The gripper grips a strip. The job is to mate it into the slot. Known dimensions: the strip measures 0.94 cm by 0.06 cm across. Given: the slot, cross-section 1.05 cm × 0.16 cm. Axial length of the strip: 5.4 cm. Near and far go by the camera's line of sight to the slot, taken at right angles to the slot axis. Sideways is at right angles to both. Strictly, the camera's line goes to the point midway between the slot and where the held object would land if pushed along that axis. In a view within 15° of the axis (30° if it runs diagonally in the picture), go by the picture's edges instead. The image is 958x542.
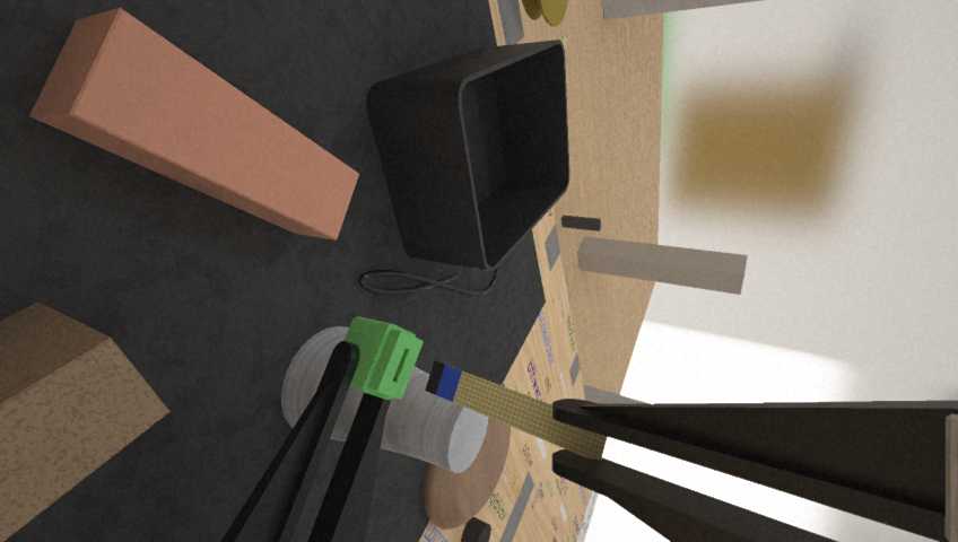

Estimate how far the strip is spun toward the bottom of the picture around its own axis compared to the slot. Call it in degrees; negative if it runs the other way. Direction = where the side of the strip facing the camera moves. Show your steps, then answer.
Across its tip, its midline runs from (425, 390) to (434, 360)
Matched to the slot, that would run from (424, 390) to (436, 361)
So it's rolled about 10° toward the bottom of the picture
Answer: 10

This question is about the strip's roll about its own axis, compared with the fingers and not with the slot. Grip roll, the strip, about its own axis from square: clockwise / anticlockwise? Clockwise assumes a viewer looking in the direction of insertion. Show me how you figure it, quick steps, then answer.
Across its tip, its midline runs from (425, 390) to (434, 360)
Square in the fingers, that would run from (427, 390) to (433, 360)
So it's rolled about 13° clockwise
Answer: clockwise

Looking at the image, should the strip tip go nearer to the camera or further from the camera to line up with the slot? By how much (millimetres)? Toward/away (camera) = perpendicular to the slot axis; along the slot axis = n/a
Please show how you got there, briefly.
Tip at (430, 375), slot at (401, 365)
Gap along the axis ≈ 7.7 mm
Pushed straight in, it lands at (413, 370)
Its miss has a component of 13.3 px further from the camera
Scale that way ≈ 2.36 px/mm
Offset = 13.3 / 2.36 = 5.6 mm
Answer: nearer, 5.6 mm

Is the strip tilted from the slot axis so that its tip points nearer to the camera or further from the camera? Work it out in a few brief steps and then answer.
If it were straight, the strip would be seen about 45° from end-on
It's seen about 62° from end-on
Its rear end leans 62 - 45 = 17° further from the camera, so its tip points nearer to the camera
Answer: nearer

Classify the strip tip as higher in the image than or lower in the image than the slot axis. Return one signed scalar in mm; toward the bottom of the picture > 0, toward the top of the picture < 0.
0.4

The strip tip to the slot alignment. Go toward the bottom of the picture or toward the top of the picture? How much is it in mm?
up, 0.4 mm

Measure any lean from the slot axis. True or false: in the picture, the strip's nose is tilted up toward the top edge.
True
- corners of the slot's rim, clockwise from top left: (405, 348), (409, 349), (396, 382), (393, 381)
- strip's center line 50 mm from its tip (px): (589, 438)
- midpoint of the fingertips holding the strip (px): (557, 431)
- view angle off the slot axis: 42 degrees
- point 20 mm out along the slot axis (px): (447, 379)
